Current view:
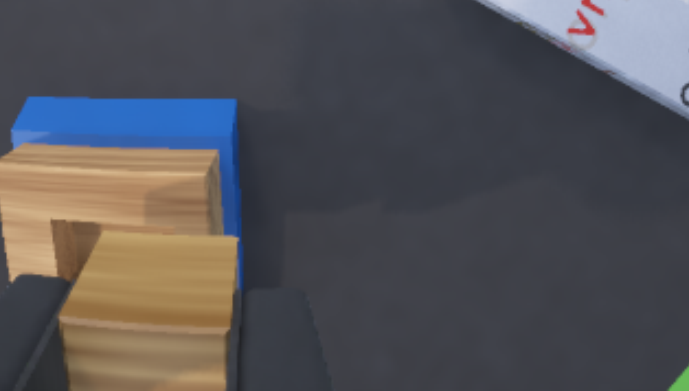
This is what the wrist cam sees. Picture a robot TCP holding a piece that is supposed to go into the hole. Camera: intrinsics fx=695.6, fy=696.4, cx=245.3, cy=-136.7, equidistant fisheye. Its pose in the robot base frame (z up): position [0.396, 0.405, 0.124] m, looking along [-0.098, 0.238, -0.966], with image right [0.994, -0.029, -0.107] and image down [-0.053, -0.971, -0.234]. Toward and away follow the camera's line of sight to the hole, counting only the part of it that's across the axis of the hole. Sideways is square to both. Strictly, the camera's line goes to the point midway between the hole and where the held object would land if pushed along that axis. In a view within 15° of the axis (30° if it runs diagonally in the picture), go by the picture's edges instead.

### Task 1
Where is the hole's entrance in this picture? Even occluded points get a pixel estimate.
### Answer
(114, 261)
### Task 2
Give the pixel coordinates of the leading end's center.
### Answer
(171, 270)
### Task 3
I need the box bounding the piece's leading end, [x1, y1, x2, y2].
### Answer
[108, 232, 234, 304]
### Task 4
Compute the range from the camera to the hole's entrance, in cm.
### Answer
11.7 cm
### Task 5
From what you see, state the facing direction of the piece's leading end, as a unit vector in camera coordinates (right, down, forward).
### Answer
[0.03, 0.08, 1.00]
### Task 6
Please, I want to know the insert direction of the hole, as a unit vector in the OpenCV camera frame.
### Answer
[0.10, 0.11, 0.99]
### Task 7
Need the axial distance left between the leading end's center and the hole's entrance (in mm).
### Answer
7.0
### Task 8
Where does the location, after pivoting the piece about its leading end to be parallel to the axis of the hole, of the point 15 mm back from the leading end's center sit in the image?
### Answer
(148, 319)
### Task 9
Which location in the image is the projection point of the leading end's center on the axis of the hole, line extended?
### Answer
(101, 280)
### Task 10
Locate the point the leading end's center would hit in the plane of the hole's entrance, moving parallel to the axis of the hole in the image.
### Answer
(180, 250)
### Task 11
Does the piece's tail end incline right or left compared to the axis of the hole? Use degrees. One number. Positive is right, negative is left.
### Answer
5
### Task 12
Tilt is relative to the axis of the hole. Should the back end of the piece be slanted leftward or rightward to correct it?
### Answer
It should be slanted leftward.
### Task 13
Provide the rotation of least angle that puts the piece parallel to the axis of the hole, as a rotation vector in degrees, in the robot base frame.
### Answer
[-2, -4, -1]
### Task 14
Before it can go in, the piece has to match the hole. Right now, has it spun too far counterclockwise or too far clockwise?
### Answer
clockwise
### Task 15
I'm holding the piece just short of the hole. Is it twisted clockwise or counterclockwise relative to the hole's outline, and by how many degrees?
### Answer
Clockwise, 3 degrees.
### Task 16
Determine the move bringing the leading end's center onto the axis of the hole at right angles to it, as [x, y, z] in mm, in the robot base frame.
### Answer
[-10.9, -2.6, -0.3]
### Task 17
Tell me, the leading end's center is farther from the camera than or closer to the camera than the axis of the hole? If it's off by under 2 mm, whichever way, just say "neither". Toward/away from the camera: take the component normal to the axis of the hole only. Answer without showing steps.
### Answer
closer
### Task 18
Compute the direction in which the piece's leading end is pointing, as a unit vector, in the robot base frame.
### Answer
[-0.08, 0.16, -0.98]
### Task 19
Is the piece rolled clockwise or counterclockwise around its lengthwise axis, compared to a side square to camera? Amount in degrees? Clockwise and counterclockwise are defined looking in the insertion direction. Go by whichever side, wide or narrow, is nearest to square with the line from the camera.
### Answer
14 deg counterclockwise
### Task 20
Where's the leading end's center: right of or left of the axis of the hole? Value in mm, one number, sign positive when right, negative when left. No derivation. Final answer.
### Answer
8.2
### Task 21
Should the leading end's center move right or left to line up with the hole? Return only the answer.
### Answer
left
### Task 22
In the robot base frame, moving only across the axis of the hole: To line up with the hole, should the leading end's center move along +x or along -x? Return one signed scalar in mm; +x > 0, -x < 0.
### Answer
-10.9
